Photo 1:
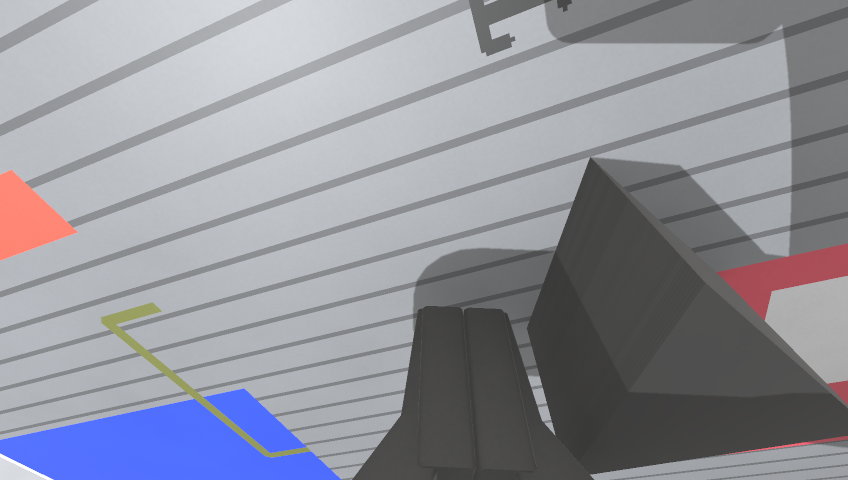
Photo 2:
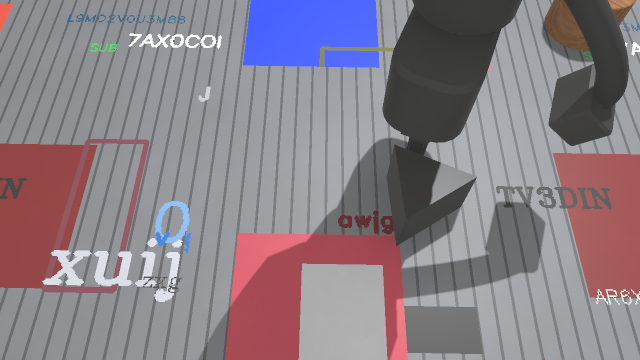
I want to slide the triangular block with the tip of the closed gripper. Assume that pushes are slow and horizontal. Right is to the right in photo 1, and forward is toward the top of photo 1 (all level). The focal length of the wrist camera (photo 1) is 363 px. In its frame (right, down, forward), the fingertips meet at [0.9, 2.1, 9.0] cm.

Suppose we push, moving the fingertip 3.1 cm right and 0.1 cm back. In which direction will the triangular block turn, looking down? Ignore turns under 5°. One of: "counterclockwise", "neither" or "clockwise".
counterclockwise

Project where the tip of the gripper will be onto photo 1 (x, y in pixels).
[585, 328]

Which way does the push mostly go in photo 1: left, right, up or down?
right

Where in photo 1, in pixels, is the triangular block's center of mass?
[647, 322]
